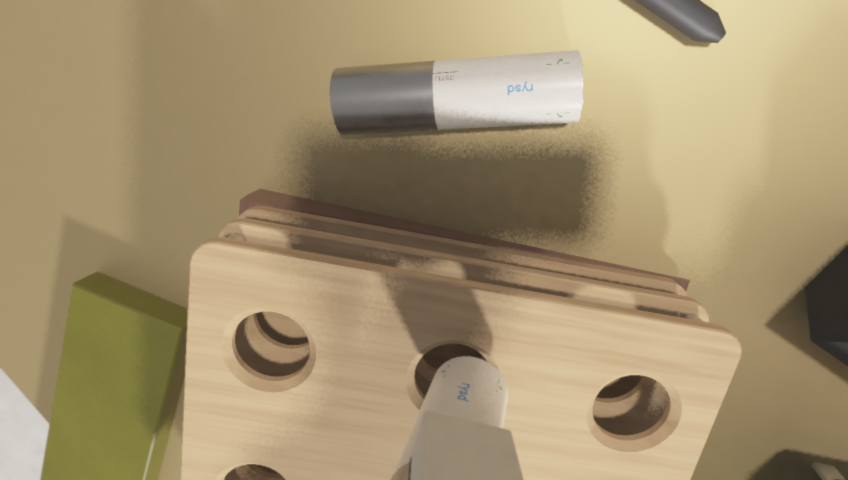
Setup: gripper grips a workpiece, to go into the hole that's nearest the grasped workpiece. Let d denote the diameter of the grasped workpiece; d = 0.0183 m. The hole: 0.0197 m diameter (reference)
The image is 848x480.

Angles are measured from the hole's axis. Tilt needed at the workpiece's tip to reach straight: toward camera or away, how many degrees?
Toward, 2.6°
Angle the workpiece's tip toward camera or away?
toward
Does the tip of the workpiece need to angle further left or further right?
Further left
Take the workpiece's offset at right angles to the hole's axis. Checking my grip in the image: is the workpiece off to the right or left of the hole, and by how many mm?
Right, 4 mm
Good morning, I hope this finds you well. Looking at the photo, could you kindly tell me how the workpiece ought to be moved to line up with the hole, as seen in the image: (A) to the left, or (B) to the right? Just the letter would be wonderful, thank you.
A
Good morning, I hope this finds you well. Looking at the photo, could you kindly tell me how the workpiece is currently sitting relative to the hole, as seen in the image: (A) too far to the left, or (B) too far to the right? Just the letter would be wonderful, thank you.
B
